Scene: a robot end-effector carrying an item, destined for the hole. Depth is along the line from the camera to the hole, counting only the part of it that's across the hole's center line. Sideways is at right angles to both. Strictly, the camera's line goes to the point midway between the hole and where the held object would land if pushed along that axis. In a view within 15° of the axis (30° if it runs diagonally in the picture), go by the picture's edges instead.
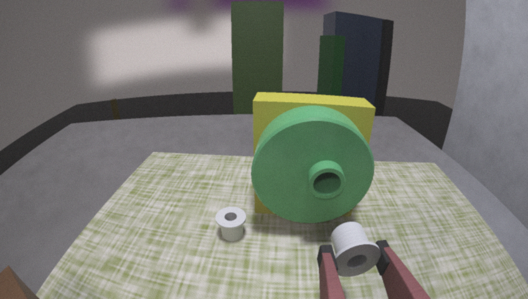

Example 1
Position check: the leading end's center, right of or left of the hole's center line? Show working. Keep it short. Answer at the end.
Leading end at (347, 234), hole at (327, 184)
Gap along the axis ≈ 41.7 mm
Pushed straight in, it lands at (336, 191)
Its miss has a component of 7.2 px right
Scale that way ≈ 1.43 px/mm
Offset = 7.2 / 1.43 = 5.0 mm
Answer: right
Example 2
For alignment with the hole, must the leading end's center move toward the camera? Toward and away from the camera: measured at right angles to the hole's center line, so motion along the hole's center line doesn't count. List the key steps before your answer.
Leading end at (347, 234), hole at (327, 184)
Gap along the axis ≈ 41.7 mm
Pushed straight in, it lands at (336, 191)
Its miss has a component of 9.0 px away from the camera
Scale that way ≈ 1.14 px/mm
Offset = 9.0 / 1.14 = 7.9 mm
Answer: yes
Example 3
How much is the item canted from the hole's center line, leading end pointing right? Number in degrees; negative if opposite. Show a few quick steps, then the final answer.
Leading end at (347, 234)
20 mm back along its center line: (356, 260)
If it were straight, that would be at (353, 262)
The difference has a component of 3.5 px right
At about 1.97 px/mm, that's 3.5 / 1.97 = 1.8 mm
Its rear end leans asin(1.8 / 20) = 5° that way, so its leading end points left
Answer: -5
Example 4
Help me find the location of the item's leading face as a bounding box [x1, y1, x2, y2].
[330, 221, 362, 245]
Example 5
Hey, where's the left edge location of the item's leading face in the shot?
(331, 239)
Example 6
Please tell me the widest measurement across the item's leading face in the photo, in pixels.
33
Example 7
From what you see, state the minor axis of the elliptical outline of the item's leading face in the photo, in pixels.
22
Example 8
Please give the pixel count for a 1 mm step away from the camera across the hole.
1.2
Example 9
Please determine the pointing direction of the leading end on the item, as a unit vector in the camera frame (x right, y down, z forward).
[0.02, -0.39, 0.92]
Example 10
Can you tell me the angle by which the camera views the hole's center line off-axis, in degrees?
36
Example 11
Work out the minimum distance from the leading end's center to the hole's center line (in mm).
9.3
